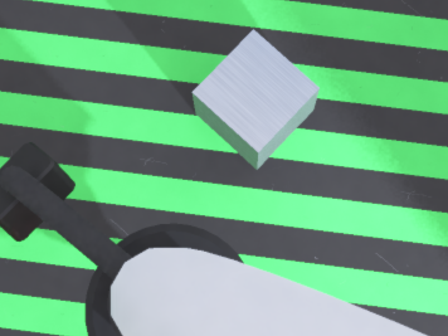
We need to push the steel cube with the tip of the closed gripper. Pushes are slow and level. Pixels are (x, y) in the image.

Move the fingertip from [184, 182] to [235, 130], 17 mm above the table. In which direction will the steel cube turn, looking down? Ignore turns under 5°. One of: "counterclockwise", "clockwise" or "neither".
neither
